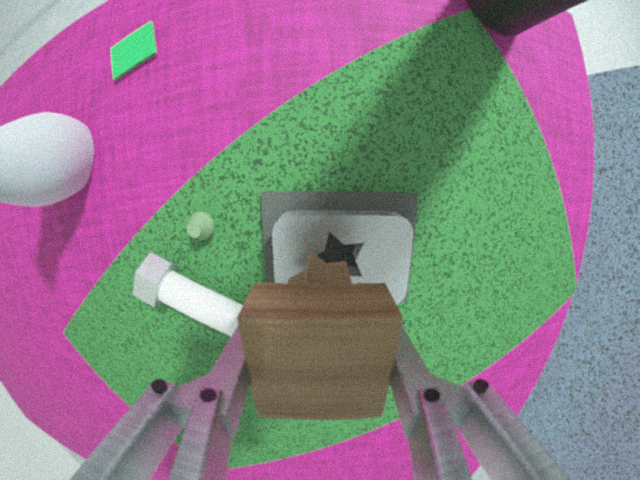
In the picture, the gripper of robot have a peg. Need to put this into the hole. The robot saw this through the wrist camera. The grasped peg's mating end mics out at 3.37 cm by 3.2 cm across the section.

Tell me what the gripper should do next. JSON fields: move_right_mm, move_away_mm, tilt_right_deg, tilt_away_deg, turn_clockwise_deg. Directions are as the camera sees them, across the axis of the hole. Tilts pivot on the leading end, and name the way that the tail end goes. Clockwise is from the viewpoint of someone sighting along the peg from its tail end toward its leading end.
{"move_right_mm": 11.6, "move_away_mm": -5.4, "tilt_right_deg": 0, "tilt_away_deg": 0, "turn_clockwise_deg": 0}
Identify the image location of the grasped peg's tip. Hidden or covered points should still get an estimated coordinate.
[320, 277]
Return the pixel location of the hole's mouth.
[338, 260]
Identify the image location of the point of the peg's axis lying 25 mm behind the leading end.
[320, 298]
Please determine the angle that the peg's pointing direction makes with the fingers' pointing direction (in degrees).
0.0
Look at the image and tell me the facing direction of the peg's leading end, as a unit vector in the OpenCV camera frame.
[0.00, -0.27, 0.96]
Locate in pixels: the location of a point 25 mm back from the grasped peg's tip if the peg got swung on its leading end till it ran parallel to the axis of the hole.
[320, 298]
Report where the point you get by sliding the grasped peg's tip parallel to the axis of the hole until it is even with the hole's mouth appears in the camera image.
[319, 270]
